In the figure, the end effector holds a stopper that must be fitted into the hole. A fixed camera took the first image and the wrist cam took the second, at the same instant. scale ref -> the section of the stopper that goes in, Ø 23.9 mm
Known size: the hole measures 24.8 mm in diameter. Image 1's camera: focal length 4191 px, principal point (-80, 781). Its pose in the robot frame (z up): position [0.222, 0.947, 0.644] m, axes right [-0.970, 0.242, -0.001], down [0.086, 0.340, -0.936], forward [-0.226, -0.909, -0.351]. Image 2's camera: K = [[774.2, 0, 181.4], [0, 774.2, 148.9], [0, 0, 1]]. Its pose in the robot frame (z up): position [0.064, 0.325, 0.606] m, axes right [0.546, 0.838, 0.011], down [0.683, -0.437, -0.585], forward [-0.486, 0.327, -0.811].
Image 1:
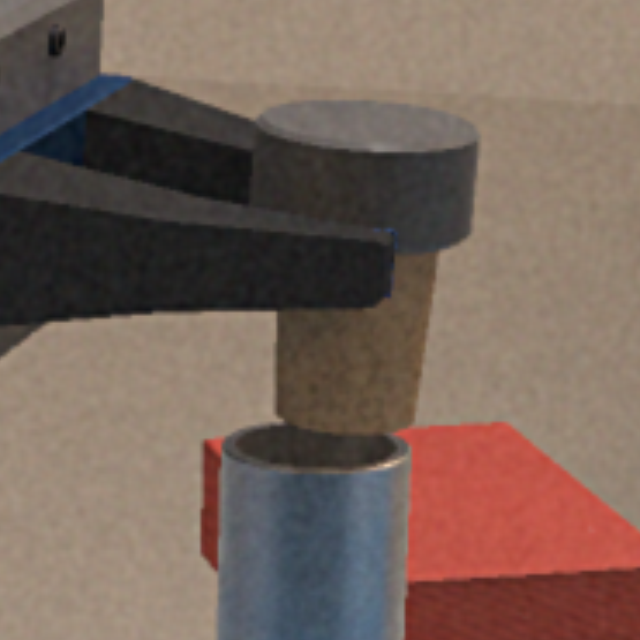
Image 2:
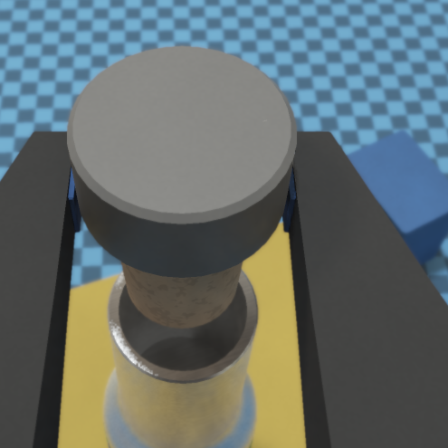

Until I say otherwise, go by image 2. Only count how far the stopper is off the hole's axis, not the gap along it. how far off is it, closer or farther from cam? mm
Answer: farther, 4.2 mm
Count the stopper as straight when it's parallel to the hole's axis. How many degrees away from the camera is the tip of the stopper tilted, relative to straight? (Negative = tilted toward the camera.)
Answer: -2°
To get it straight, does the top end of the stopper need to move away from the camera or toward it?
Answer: Toward
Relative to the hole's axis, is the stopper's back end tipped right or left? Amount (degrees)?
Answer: 1° left
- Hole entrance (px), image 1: (316, 445)
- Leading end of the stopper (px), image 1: (344, 415)
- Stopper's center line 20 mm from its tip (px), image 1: (354, 287)
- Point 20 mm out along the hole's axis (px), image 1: (320, 318)
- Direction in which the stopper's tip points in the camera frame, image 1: [-0.04, 0.93, 0.35]
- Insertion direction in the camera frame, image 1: [0.00, 0.94, 0.35]
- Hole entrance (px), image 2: (182, 308)
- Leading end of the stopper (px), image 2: (181, 276)
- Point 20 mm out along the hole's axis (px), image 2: (184, 259)
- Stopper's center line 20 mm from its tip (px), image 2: (181, 218)
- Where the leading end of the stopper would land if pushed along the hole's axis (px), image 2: (181, 287)
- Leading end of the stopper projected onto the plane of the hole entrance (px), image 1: (343, 447)
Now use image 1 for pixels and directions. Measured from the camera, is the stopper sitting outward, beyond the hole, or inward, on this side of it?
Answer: Inward
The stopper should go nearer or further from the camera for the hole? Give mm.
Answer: Further, 0.7 mm.
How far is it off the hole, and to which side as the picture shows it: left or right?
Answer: 4.2 mm to the right
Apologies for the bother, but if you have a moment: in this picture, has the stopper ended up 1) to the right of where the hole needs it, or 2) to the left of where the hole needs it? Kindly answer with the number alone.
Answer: 1
